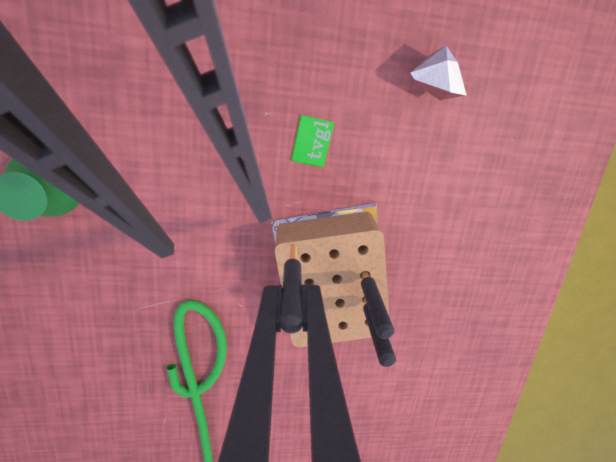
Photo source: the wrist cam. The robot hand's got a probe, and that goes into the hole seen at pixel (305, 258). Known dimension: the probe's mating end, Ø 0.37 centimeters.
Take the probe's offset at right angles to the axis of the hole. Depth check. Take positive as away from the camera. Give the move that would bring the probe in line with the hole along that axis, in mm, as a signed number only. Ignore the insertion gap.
+13.6
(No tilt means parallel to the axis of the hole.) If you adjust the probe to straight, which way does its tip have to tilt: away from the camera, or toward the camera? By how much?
Away from the camera, 2 degrees
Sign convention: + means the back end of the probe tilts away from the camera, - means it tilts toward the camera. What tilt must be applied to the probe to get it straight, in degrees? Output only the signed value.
-2
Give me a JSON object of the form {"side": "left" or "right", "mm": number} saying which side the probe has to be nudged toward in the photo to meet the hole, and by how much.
{"side": "right", "mm": 6.3}
